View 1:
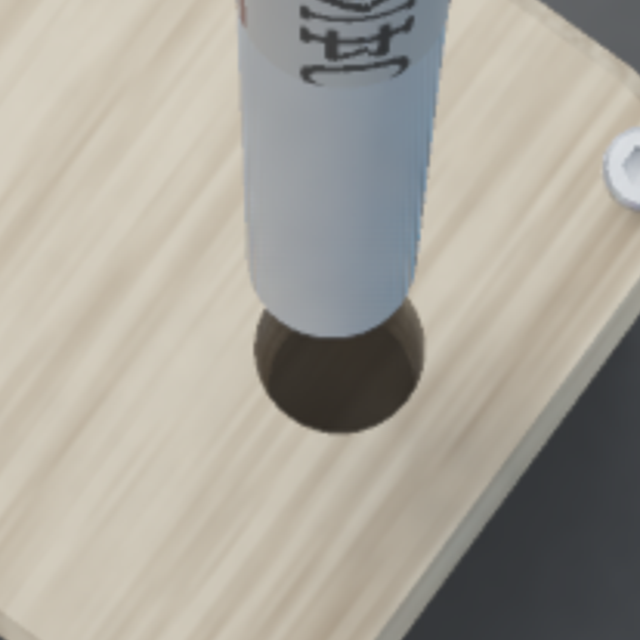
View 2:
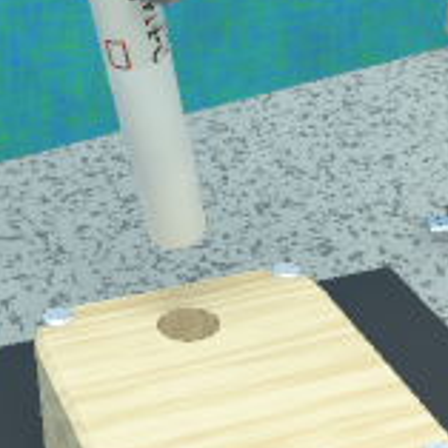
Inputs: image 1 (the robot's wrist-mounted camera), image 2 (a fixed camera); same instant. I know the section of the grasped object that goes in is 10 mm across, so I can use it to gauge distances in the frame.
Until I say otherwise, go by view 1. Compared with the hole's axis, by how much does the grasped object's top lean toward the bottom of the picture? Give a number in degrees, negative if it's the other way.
-14

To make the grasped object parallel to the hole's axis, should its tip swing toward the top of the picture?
yes

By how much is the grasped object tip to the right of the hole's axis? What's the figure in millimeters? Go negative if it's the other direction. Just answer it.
0

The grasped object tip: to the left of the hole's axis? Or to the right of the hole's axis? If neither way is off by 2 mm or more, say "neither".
neither

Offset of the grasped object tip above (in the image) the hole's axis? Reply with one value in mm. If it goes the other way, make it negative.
3

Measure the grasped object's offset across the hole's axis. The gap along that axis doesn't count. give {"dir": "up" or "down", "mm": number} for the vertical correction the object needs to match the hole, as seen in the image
{"dir": "down", "mm": 3}

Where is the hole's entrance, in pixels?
(339,348)

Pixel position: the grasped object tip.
(331,263)

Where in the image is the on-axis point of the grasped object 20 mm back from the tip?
(337,126)

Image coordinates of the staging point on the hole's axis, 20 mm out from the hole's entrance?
(338,318)

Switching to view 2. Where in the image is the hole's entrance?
(188,324)

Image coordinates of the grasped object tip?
(178,232)

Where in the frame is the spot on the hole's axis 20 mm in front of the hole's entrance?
(186,227)

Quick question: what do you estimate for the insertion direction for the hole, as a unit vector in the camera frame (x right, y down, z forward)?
[-0.02, 0.85, 0.53]

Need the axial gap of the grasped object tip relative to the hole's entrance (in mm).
21

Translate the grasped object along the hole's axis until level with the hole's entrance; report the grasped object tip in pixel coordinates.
(180,333)

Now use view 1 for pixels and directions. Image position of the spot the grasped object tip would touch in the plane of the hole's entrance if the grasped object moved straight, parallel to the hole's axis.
(333,300)

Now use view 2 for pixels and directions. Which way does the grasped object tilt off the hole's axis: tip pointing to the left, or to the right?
right

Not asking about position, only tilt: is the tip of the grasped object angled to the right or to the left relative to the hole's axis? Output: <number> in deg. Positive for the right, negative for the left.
9
